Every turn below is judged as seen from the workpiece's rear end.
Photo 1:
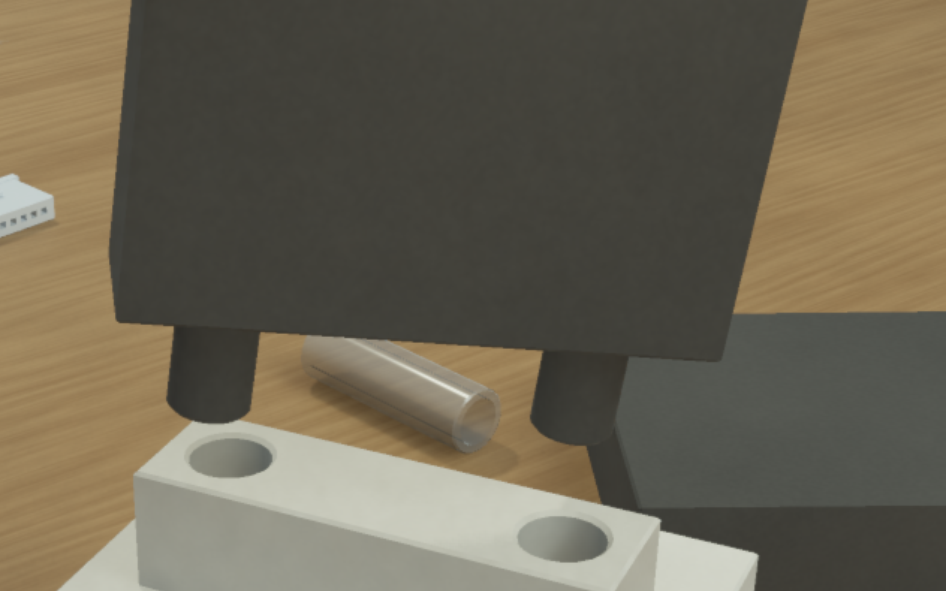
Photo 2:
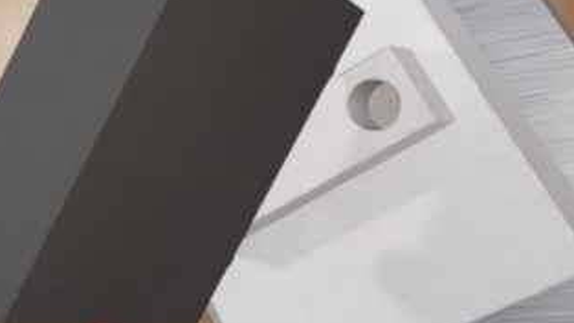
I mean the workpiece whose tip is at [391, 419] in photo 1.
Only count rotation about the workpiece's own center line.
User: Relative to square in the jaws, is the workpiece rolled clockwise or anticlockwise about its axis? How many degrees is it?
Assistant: clockwise, 25°
